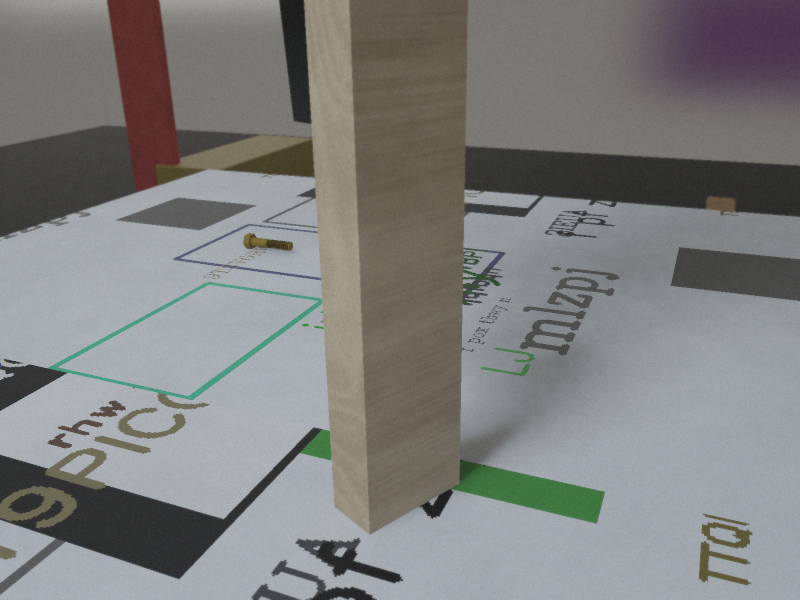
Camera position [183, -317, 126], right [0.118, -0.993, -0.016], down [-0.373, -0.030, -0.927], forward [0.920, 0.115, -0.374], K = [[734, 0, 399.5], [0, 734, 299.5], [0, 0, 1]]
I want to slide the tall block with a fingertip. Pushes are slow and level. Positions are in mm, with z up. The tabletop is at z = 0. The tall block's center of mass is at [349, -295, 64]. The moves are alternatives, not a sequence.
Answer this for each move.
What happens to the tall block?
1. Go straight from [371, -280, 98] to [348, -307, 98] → It starts to tip over.
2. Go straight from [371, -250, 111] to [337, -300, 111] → It starts to tip over.
